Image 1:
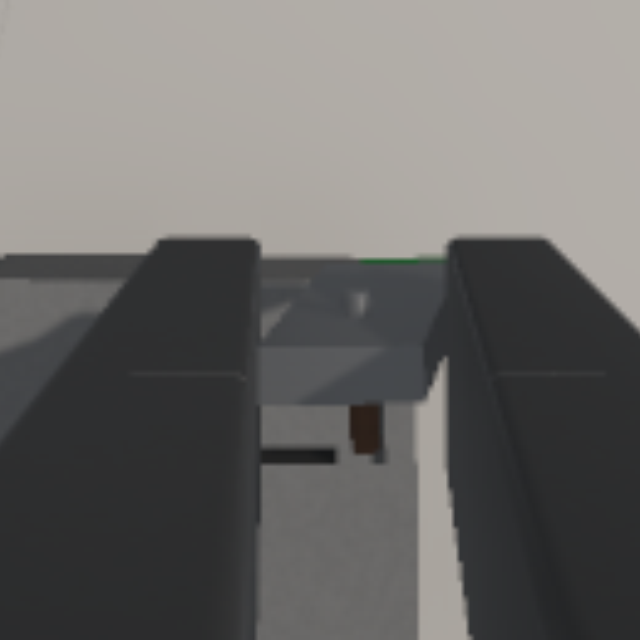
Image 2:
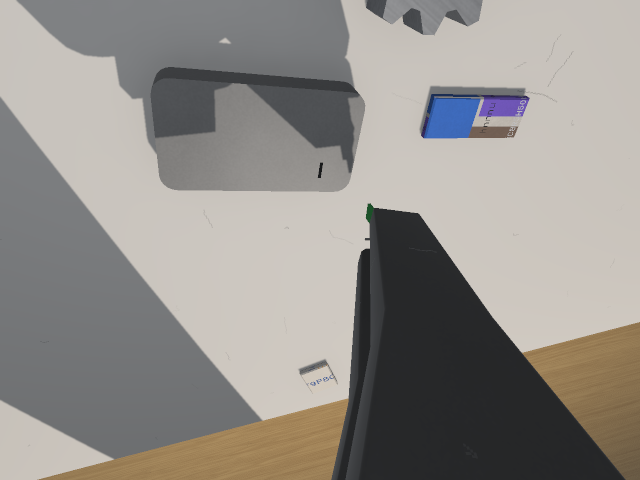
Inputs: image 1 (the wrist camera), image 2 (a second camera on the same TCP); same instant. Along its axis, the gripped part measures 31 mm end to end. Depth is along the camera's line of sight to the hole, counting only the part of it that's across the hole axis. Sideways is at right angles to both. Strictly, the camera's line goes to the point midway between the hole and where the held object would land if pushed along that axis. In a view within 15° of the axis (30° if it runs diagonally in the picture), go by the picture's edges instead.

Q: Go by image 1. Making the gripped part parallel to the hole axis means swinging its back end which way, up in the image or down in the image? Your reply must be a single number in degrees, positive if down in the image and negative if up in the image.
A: 0
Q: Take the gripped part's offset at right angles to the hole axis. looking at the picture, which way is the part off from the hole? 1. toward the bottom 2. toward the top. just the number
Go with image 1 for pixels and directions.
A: 2
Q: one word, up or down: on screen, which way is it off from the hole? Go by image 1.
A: up
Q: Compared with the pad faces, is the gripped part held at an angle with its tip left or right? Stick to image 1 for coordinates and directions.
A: right
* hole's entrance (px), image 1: (294, 455)
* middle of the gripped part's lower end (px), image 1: (407, 264)
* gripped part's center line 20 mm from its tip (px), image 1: (367, 329)
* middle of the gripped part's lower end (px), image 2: (367, 210)
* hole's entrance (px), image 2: (320, 170)
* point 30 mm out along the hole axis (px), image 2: (343, 220)
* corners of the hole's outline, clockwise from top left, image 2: (320, 162), (323, 162), (320, 178), (317, 178)
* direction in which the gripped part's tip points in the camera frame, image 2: [-0.23, -0.51, 0.83]
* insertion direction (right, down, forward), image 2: [-0.22, -0.61, 0.76]
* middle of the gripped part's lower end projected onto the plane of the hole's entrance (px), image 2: (356, 190)
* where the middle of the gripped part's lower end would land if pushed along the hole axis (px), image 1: (404, 231)
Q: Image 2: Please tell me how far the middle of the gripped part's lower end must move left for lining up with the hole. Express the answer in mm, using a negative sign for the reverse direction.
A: 8
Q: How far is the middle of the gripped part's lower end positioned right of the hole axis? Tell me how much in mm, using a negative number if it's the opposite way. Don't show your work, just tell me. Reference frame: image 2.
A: 8
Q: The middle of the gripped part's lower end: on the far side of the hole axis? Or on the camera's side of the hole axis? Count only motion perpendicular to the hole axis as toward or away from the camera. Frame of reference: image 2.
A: far side
